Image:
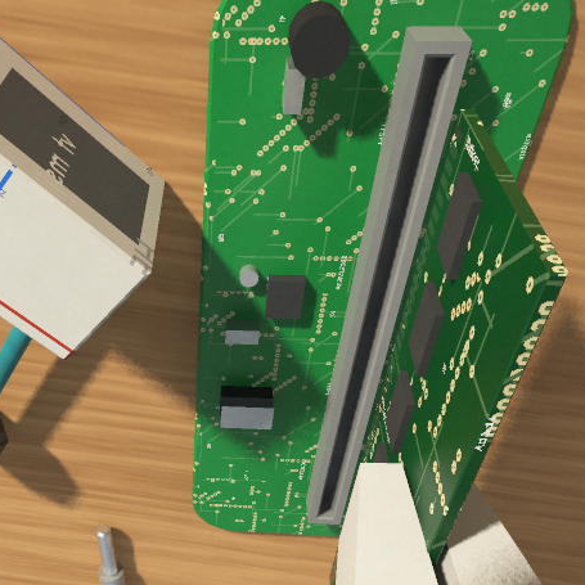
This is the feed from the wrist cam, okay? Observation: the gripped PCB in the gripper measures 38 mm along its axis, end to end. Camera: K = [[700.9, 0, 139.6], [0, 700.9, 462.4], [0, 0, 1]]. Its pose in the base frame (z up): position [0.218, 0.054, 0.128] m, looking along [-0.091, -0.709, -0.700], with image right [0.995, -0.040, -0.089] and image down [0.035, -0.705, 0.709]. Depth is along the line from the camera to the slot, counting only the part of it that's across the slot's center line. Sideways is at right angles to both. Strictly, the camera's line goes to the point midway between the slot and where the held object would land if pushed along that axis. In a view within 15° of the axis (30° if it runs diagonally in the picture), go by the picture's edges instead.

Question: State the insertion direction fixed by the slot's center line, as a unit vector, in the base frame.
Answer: [0.00, 0.00, -1.00]

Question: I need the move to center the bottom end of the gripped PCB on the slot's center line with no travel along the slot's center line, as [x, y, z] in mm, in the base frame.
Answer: [0.1, 0.0, 0.0]

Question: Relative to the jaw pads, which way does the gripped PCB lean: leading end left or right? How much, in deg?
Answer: Right, 4°

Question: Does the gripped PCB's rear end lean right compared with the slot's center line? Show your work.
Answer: Leading end at (380, 409)
10 mm back along its center line: (388, 450)
If it were straight, that would be at (390, 451)
The difference has a component of 2.4 px left
At about 6.77 px/mm, that's 2.4 / 6.77 = 0.4 mm
Its rear end leans asin(0.4 / 10) = 2° that way, so its leading end points right
So: No

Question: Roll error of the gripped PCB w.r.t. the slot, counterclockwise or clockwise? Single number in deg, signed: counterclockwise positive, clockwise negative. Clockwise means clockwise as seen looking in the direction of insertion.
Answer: 0
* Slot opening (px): (367, 349)
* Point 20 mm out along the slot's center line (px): (384, 421)
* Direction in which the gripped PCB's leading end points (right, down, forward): [0.13, -0.71, 0.70]
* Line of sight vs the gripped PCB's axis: 42°
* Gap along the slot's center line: 16.8 mm
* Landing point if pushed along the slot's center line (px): (367, 349)
